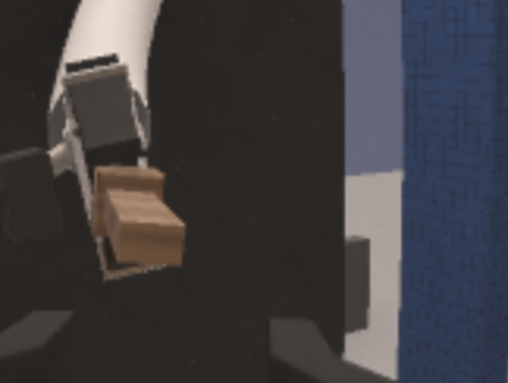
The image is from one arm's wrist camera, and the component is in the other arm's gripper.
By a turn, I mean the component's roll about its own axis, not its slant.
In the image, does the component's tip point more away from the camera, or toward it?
Toward

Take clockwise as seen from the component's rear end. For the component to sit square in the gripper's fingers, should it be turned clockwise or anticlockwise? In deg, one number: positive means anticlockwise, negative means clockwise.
-17

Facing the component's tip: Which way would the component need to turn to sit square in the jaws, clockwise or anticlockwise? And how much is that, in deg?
17 degrees anticlockwise

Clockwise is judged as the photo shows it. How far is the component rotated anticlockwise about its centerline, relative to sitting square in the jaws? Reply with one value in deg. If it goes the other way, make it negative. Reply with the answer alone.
-17

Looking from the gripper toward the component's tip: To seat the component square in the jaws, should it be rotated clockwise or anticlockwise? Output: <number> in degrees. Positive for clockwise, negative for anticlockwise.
17
